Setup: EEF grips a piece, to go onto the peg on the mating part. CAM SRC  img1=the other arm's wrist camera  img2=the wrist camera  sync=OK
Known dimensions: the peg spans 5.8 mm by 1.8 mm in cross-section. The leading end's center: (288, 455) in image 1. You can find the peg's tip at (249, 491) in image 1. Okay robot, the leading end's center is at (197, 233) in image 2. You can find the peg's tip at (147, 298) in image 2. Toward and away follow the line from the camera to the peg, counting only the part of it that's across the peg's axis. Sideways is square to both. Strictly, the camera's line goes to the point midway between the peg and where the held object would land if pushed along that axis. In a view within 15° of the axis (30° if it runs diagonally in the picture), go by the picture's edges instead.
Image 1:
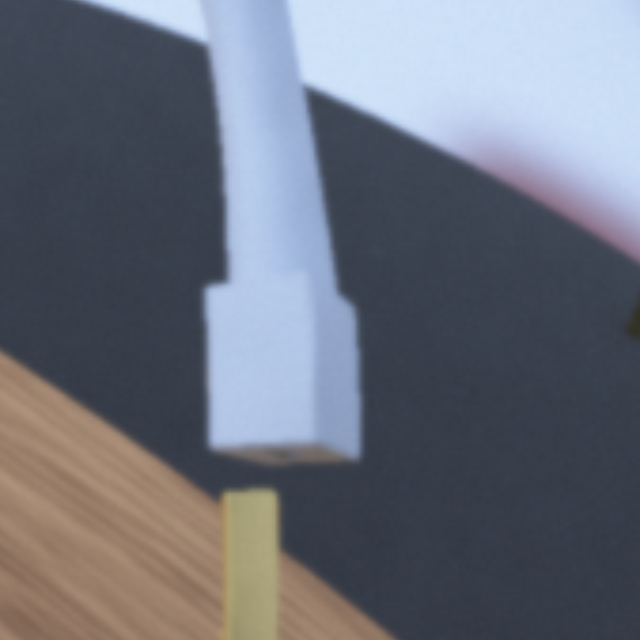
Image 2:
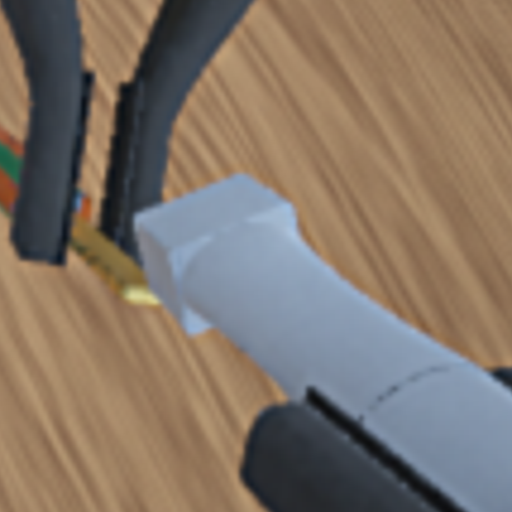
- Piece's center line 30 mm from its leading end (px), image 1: (259, 80)
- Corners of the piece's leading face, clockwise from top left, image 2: (130, 215), (244, 170), (261, 249), (150, 295)
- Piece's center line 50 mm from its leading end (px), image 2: (445, 450)
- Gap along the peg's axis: 2 mm
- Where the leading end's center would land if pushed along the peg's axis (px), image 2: (188, 226)
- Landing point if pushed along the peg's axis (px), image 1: (290, 488)

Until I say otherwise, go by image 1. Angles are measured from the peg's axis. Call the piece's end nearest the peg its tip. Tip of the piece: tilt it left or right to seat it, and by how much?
Right by 4°

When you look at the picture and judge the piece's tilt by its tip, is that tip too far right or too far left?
The tip is too far left.

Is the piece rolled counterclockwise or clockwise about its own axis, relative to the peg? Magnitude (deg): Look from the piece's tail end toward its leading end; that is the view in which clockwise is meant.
Counterclockwise, 31°

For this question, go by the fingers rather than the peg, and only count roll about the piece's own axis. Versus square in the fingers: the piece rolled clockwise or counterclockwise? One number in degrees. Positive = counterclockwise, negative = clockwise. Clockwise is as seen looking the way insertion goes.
20

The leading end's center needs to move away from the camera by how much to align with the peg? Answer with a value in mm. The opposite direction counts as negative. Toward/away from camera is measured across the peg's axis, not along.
8

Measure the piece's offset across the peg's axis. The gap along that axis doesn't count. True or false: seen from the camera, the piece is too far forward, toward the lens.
True

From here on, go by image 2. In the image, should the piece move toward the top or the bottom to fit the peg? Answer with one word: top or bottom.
bottom

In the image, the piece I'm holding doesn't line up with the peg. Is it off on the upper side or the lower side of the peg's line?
upper
